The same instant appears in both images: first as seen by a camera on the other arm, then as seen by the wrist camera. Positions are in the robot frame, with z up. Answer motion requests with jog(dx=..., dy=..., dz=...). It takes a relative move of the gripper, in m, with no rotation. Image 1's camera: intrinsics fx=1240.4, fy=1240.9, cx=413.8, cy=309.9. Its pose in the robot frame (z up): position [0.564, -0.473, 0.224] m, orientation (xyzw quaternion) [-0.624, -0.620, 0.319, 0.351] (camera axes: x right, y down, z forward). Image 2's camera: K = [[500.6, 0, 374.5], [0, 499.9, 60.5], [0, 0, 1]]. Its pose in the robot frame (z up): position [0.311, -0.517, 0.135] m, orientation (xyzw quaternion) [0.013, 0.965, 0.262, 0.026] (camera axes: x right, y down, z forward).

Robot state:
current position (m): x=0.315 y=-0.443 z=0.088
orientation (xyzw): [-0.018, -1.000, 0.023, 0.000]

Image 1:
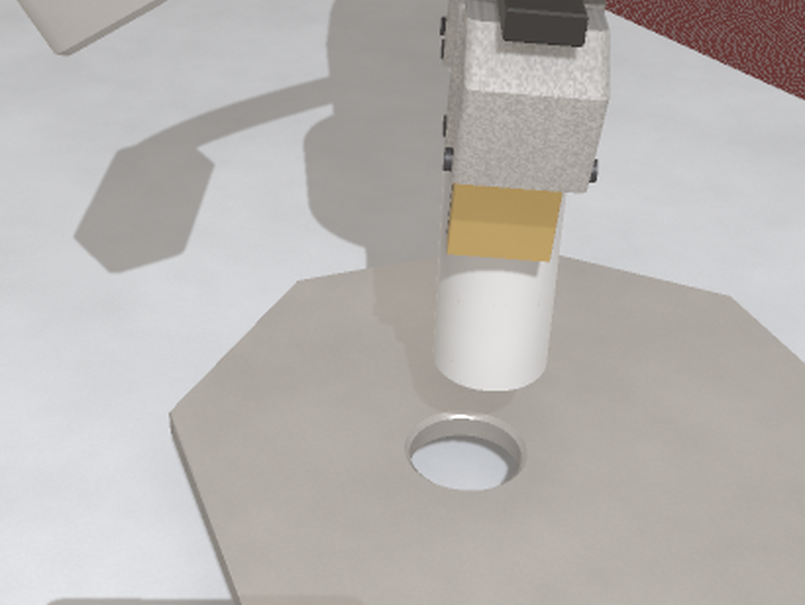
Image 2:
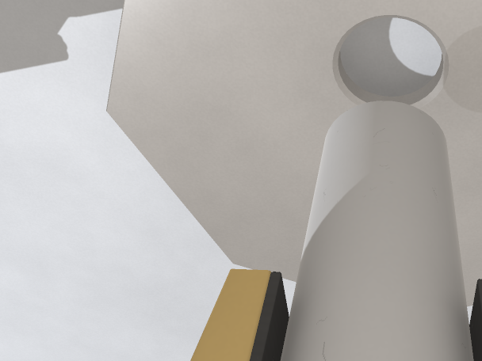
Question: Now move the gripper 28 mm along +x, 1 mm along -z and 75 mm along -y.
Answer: jog(dx=0.028, dy=-0.075, dz=-0.001)

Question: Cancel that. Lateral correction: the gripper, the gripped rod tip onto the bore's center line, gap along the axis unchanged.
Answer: jog(dx=-0.001, dy=-0.004, dz=0.000)
